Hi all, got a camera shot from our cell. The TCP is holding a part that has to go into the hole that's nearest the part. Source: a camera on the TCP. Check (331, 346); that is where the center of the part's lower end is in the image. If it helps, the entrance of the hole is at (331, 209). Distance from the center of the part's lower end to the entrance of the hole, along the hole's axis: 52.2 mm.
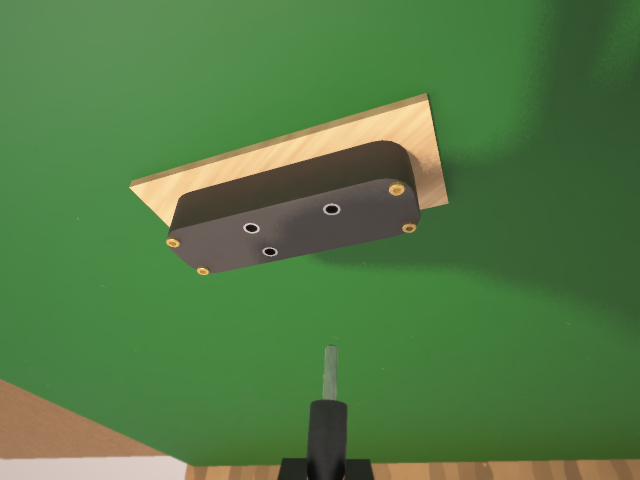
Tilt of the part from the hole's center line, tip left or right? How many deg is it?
right, 2.6 deg

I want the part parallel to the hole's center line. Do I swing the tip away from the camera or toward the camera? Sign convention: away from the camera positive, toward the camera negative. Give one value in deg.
-0.1

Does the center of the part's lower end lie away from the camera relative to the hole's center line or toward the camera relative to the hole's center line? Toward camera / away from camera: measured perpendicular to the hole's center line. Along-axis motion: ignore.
away

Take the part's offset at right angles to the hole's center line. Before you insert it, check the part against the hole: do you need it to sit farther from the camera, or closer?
Closer
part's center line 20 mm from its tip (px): (328, 412)
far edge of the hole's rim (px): (331, 213)
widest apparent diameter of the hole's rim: 13 px
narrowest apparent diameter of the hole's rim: 8 px
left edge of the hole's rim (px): (325, 209)
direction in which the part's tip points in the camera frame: [0.06, -0.79, 0.61]
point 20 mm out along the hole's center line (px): (331, 252)
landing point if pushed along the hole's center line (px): (331, 219)
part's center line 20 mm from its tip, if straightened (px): (331, 412)
